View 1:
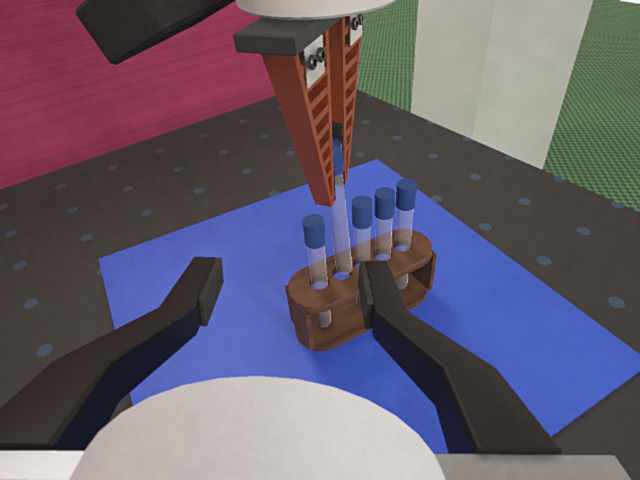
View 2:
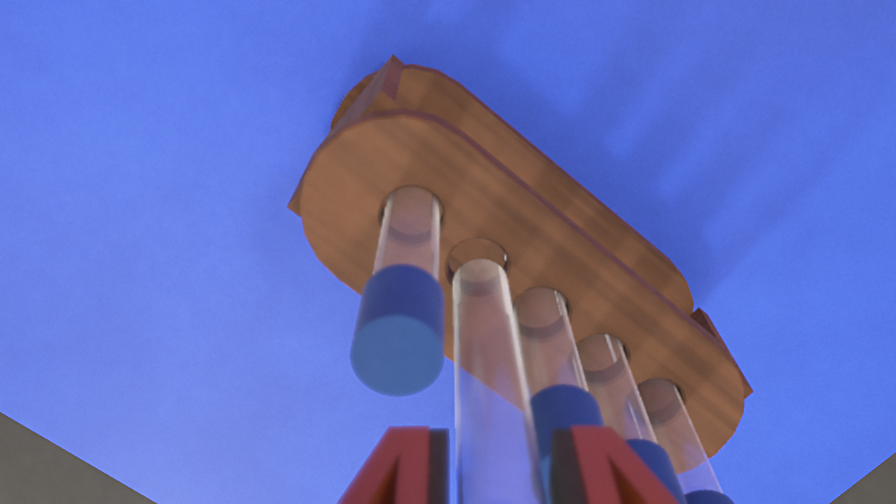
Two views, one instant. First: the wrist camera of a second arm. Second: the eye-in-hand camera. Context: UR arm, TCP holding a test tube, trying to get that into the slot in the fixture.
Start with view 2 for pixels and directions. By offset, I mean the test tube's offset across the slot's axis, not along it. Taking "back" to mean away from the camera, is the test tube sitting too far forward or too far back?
too far back
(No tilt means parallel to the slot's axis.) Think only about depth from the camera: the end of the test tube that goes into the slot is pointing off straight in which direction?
Away from the camera
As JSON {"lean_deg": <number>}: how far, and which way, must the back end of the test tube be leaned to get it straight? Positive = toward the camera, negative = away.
{"lean_deg": -3.1}
